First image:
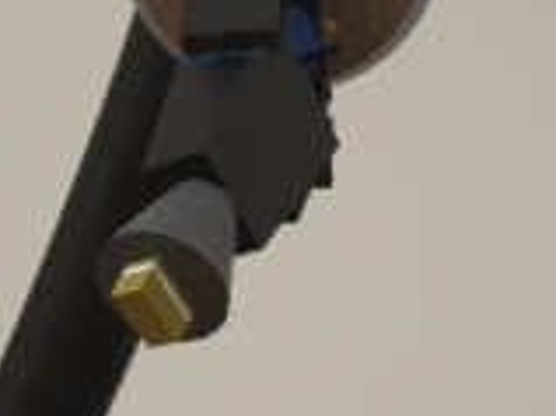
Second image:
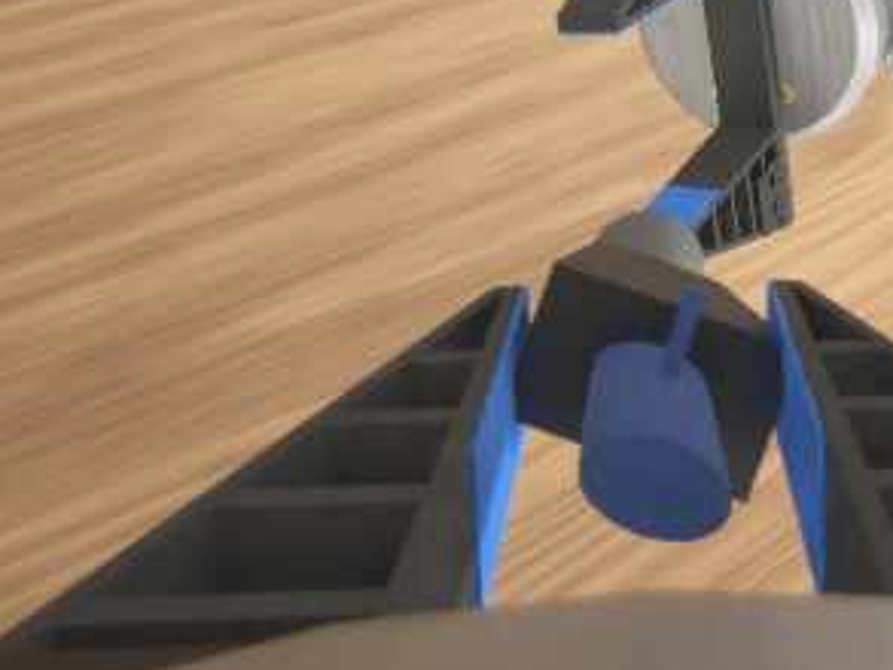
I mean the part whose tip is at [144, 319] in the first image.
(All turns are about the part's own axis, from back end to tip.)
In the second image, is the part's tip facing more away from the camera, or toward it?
away
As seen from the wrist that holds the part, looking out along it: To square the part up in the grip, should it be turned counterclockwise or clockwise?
counterclockwise
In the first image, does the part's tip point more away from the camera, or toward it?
toward
